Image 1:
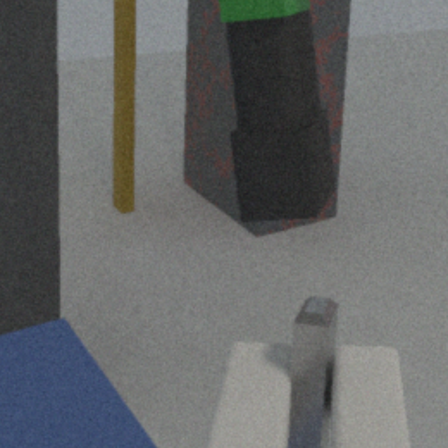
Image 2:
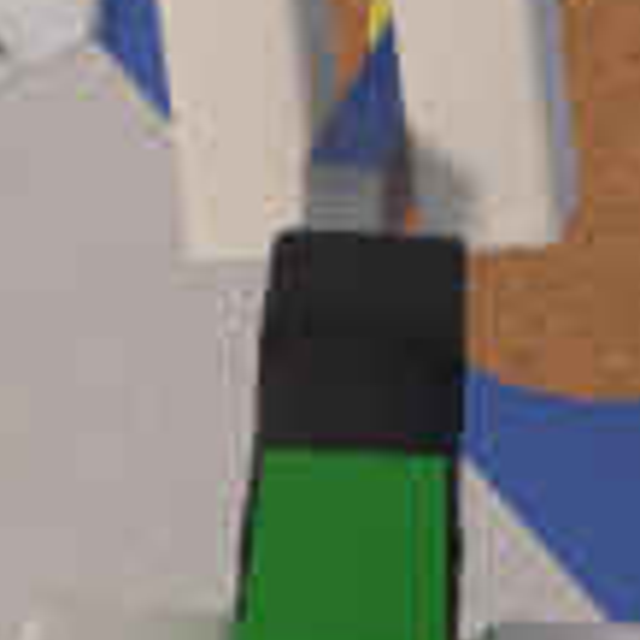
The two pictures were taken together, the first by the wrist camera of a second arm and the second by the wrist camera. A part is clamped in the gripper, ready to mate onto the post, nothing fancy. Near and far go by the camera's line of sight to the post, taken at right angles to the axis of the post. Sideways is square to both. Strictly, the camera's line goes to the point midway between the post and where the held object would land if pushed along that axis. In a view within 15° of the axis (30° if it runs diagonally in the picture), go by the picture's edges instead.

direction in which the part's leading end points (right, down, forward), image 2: [-0.04, -0.19, 0.98]
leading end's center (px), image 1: (290, 204)
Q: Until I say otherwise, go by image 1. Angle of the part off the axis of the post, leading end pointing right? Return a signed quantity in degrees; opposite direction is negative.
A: 10
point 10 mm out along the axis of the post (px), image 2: (303, 293)
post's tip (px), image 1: (317, 304)
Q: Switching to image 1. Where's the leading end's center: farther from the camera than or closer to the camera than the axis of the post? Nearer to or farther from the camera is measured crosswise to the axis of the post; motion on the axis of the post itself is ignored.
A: farther
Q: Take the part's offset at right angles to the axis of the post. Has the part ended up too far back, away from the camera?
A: Yes
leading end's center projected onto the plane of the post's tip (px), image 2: (410, 241)
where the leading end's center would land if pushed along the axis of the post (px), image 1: (284, 300)
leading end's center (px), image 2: (364, 342)
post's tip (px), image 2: (335, 232)
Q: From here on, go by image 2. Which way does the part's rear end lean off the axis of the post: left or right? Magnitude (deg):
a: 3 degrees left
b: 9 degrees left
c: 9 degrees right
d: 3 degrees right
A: c
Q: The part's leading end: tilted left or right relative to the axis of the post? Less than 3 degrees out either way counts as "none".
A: left
